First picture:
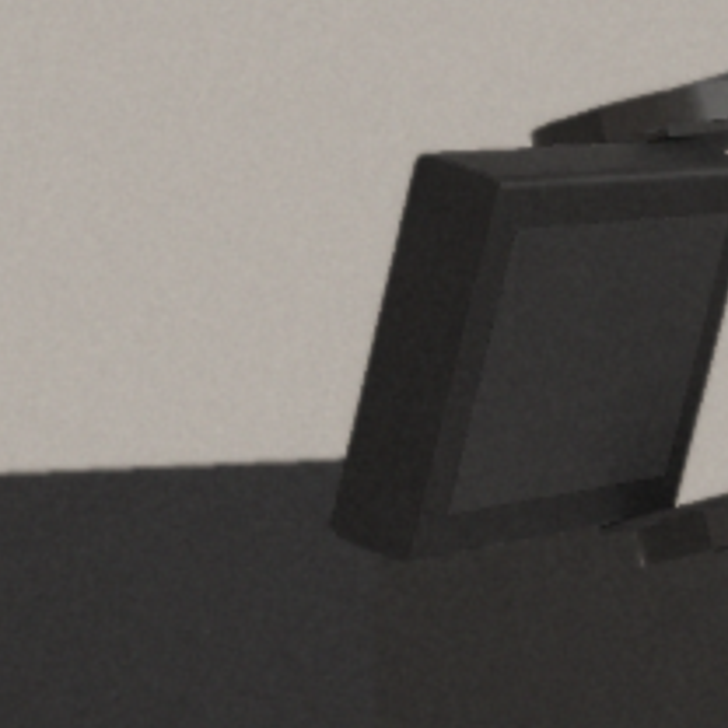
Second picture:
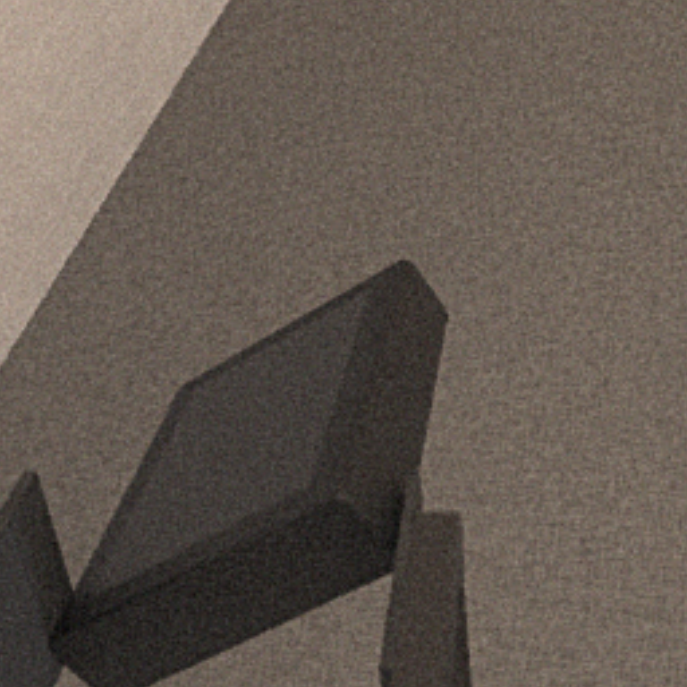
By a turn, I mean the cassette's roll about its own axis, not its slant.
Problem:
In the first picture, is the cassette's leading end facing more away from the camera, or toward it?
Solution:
toward
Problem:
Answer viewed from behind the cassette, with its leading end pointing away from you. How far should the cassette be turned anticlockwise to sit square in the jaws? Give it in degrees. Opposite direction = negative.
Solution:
-31.8
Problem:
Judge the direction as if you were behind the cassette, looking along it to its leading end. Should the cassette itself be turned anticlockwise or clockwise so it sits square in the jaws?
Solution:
clockwise
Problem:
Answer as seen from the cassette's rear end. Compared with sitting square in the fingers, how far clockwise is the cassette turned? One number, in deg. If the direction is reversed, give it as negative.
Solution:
-31.8
